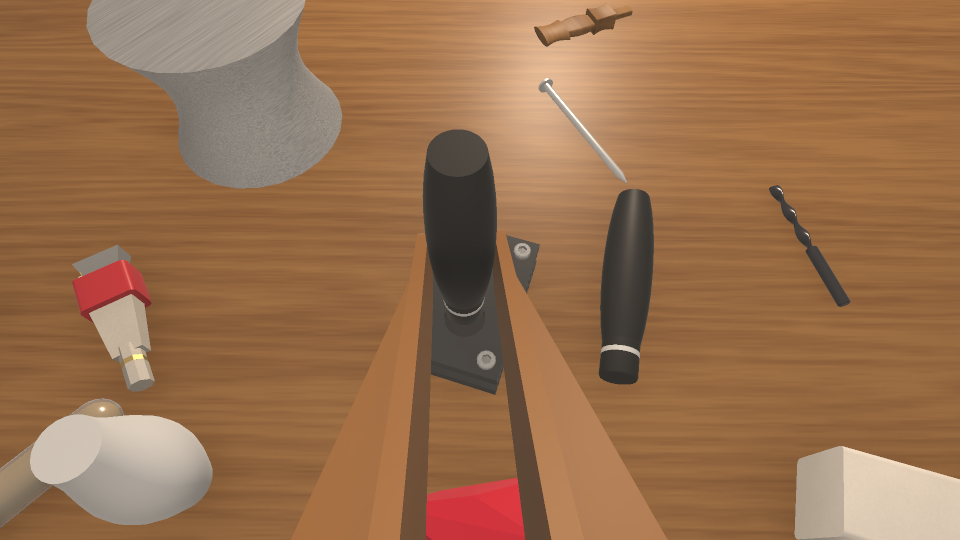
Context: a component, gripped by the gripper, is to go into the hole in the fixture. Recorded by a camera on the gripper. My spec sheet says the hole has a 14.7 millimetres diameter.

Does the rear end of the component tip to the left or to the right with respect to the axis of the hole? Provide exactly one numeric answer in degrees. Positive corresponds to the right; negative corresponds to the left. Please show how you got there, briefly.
Bottom at (464, 307)
50 mm back along its center line: (460, 227)
If it were straight, that would be at (460, 226)
The difference has a component of 0.2 px to the right
At about 3.85 px/mm, that's 0.2 / 3.85 = 0.1 mm
Its rear end leans asin(0.1 / 50) = 0° that way
Final answer: 0

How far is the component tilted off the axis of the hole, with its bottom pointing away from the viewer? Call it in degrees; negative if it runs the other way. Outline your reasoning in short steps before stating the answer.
If it were straight, the component would be seen about 25° from end-on
It's seen about 25° from end-on
Its rear end leans 25 - 25 = 0°
Final answer: 0

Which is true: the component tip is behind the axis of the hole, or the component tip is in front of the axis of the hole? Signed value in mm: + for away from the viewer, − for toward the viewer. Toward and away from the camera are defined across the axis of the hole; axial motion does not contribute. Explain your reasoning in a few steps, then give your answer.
Bottom at (464, 307), hole at (464, 317)
Gap along the axis ≈ 6.1 mm
Pushed straight in, it lands at (464, 314)
Its miss has a component of 2.5 px away from the viewer
Scale that way ≈ 2.6 px/mm
Offset = 2.5 / 2.6 = 1.0 mm
Final answer: 1.0

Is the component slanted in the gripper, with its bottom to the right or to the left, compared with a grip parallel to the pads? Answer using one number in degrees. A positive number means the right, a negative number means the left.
0

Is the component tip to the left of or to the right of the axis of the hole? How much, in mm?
0.0 mm

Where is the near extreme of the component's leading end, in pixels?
(465, 324)

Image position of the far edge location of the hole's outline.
(463, 298)

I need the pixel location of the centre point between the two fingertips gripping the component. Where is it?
(461, 251)

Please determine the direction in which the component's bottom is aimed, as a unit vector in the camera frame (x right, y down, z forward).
[-0.01, 0.47, 0.88]

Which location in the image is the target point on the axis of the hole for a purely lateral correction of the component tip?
(464, 310)

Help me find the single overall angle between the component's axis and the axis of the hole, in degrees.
0°
